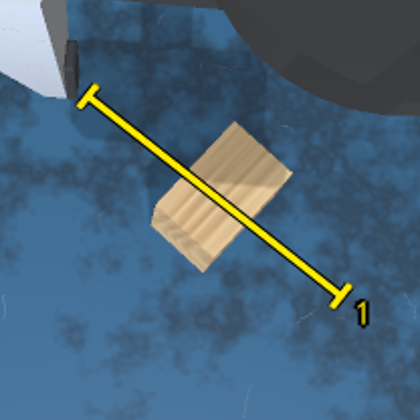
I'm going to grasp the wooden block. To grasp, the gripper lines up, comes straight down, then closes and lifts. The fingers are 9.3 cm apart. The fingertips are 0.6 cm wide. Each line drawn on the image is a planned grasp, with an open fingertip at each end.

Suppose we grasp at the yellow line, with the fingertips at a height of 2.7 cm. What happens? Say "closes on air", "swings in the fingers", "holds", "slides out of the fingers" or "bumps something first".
holds
